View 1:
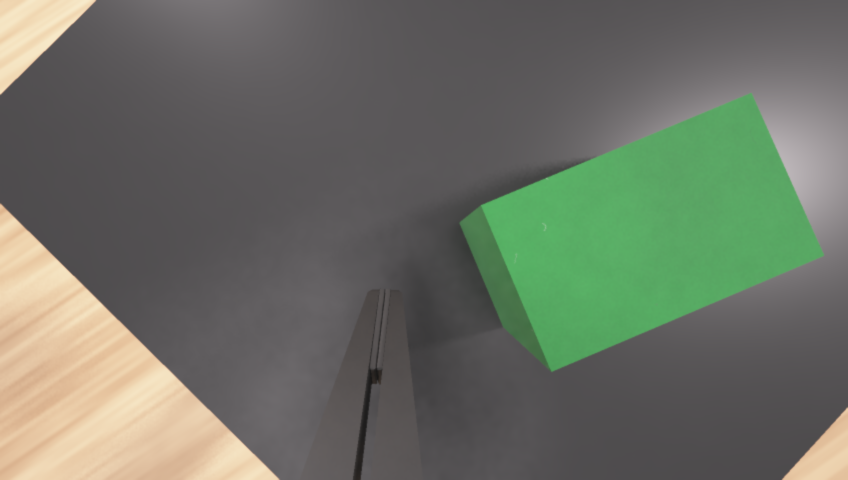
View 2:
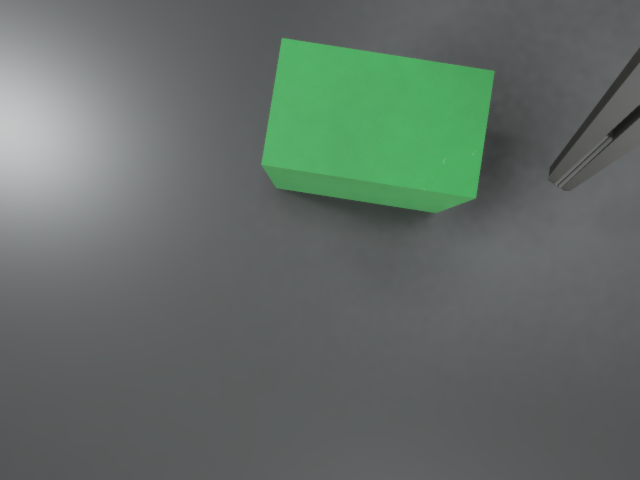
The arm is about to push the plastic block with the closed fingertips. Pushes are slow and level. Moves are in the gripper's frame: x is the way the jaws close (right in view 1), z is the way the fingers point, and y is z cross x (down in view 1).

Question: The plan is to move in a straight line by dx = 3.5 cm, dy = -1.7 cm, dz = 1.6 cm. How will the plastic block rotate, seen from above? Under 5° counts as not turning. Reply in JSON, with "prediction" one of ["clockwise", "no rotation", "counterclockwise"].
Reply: {"prediction": "clockwise"}

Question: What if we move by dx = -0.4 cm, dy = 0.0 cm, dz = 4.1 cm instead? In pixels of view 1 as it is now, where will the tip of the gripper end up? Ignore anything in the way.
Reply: (383, 210)

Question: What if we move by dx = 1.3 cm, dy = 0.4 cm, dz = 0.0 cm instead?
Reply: (431, 306)

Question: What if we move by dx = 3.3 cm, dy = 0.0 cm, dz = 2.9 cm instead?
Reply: (488, 234)

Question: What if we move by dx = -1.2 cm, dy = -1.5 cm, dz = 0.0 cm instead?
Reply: (337, 257)

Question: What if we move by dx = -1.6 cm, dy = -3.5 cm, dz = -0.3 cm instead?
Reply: (303, 199)
